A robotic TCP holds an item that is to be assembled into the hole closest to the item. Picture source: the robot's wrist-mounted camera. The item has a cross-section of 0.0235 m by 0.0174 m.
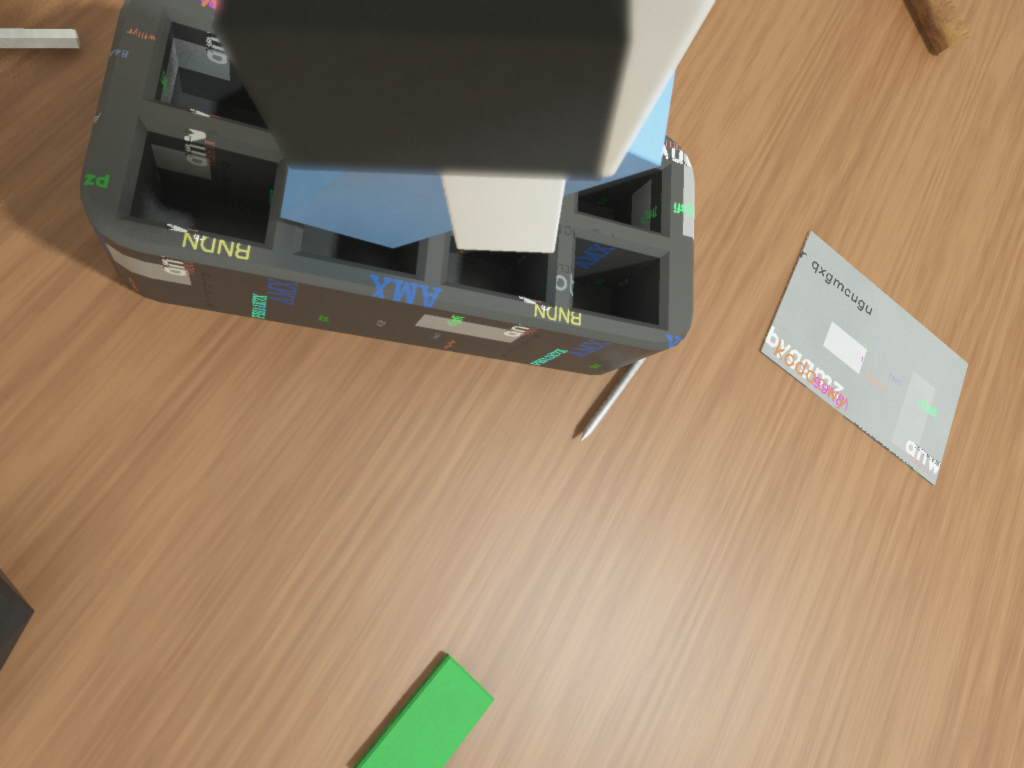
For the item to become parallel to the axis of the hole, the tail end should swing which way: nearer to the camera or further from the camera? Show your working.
Bottom at (346, 191)
10 mm back along its center line: (362, 181)
If it were straight, that would be at (353, 168)
The difference has a component of 7.8 px nearer to the camera
At about 4.71 px/mm, that's 7.8 / 4.71 = 1.7 mm
Its tail end leans asin(1.7 / 10) = 10° that way, so its bottom points further from the camera
Answer: further
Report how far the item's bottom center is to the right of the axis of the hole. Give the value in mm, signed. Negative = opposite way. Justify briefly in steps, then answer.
Bottom at (346, 191), hole at (366, 220)
Gap along the axis ≈ 5.3 mm
Pushed straight in, it lands at (342, 202)
Its miss has a component of 28.4 px to the left
Scale that way ≈ 4.96 px/mm
Offset = 28.4 / 4.96 = 5.7 mm
Answer: -5.7
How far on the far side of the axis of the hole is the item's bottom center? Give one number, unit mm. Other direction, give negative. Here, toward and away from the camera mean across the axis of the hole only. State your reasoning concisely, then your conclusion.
Bottom at (346, 191), hole at (366, 220)
Gap along the axis ≈ 5.3 mm
Pushed straight in, it lands at (342, 202)
Its miss has a component of 7.6 px further from the camera
Scale that way ≈ 4.3 px/mm
Offset = 7.6 / 4.3 = 1.8 mm
Answer: 1.8
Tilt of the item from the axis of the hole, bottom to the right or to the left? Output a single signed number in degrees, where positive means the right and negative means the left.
-14
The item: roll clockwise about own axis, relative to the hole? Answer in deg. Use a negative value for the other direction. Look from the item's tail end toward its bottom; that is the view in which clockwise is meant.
-1
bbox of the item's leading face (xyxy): [279, 129, 406, 248]
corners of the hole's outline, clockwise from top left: (313, 167), (425, 195), (417, 272), (300, 248)
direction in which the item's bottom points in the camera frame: [-0.53, -0.06, 0.85]
